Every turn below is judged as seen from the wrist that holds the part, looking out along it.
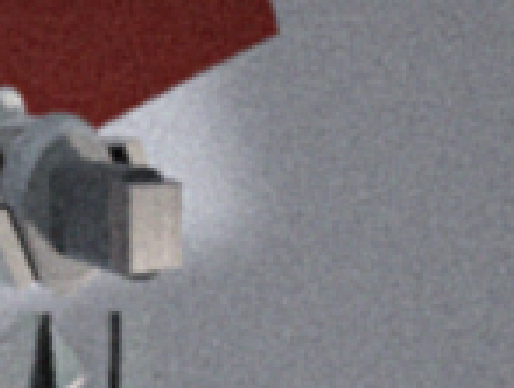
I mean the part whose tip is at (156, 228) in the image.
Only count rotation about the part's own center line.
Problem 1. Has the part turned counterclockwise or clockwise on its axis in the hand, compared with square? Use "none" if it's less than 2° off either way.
Counterclockwise
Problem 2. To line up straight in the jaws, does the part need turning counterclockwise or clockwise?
Clockwise
